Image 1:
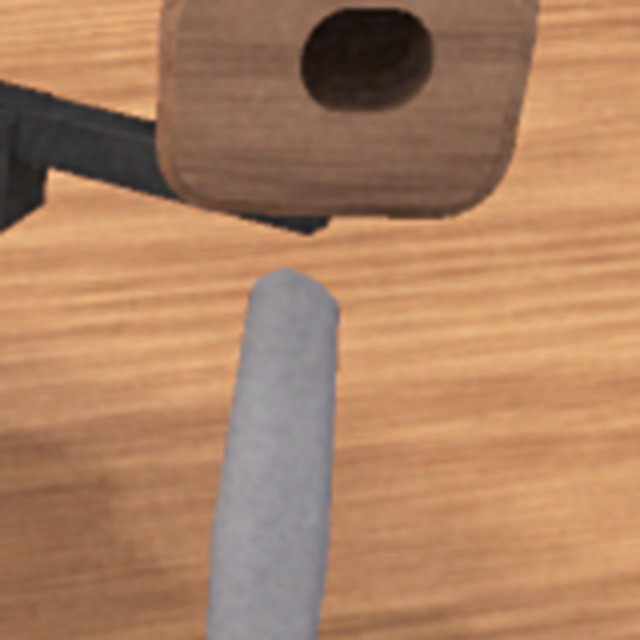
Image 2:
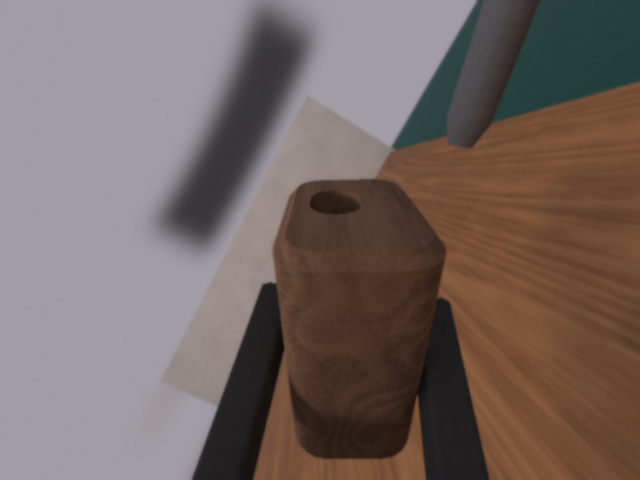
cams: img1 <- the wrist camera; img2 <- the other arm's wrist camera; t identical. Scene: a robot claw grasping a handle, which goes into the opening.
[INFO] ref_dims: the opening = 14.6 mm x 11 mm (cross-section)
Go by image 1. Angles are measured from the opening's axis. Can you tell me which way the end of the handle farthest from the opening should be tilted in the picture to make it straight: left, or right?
Right
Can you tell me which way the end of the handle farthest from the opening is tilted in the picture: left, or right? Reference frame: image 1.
Left
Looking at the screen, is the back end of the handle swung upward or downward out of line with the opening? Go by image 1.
downward
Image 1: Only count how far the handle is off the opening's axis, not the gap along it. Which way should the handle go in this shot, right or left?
It should go right.
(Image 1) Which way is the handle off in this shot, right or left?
It's off to the left.
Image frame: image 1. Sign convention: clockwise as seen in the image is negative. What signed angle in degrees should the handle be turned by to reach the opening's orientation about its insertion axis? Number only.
24
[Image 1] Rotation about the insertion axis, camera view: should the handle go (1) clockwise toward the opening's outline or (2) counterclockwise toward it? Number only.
2
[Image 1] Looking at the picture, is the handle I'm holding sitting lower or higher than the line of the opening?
lower
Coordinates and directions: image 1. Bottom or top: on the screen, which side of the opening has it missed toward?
bottom
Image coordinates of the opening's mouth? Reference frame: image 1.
(366, 62)
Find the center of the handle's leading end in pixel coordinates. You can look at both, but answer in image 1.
(295, 288)
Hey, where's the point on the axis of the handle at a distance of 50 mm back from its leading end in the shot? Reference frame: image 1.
(265, 587)
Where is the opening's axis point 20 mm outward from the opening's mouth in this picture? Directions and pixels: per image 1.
(378, 103)
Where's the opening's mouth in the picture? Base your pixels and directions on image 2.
(335, 201)
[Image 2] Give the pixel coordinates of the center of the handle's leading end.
(459, 143)
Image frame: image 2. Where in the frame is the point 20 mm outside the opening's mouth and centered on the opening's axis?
(335, 97)
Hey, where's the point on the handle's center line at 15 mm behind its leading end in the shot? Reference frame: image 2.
(496, 40)
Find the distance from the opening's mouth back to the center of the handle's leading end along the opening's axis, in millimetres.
12.3 mm
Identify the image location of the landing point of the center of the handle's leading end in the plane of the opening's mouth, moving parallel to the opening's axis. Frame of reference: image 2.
(447, 209)
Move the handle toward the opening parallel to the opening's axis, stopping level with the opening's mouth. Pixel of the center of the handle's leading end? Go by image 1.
(294, 252)
